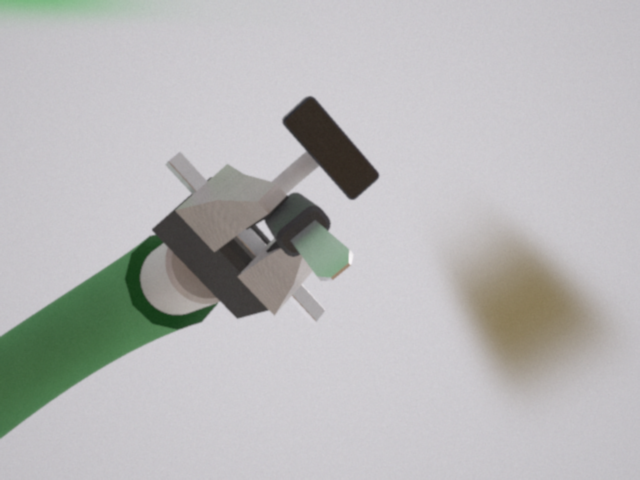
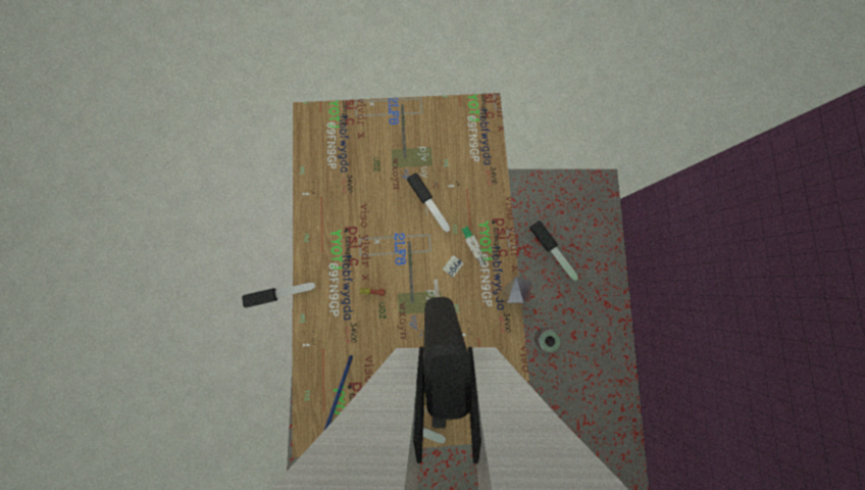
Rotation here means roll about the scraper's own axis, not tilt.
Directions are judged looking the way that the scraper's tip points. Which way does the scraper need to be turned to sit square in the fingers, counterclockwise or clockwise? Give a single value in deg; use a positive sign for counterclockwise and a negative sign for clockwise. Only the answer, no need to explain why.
-2

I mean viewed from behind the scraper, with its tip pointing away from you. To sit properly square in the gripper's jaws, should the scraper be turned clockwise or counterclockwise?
Clockwise

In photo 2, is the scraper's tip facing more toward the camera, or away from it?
Away
